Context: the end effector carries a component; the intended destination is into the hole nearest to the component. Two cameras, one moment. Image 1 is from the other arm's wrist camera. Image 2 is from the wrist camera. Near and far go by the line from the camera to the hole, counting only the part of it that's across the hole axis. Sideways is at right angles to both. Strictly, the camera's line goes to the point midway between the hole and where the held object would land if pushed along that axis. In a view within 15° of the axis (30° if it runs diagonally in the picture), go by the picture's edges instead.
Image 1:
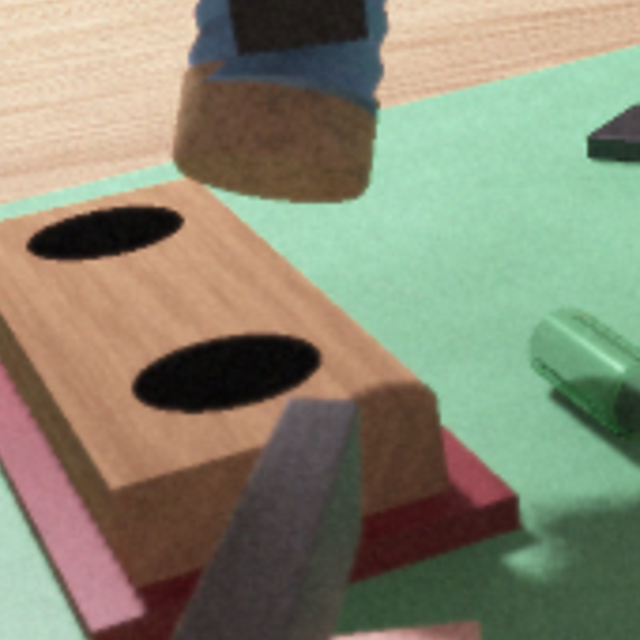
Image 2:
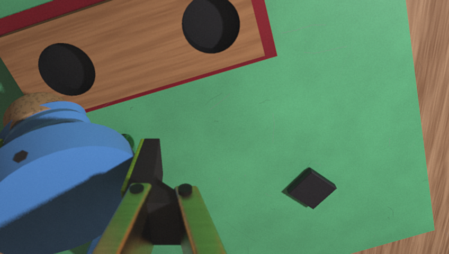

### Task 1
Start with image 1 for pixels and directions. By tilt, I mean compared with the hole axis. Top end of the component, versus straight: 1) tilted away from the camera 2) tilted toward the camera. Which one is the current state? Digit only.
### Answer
1
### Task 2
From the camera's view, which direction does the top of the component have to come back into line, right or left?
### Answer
Left
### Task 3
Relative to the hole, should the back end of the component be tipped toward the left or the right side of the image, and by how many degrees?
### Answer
Toward the left side, 17 degrees
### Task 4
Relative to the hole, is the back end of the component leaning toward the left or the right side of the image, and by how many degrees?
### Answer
Toward the right side, 17 degrees
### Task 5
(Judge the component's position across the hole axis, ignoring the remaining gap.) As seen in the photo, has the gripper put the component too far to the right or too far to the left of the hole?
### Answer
It has put it too far to the right.
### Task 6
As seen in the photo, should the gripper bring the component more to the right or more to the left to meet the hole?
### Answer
It should bring it more to the left.
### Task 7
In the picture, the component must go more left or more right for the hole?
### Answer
More left
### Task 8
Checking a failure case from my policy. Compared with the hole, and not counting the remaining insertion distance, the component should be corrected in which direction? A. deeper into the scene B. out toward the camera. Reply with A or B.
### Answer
A
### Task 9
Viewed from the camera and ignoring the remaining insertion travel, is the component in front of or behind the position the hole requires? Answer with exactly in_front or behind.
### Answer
in_front
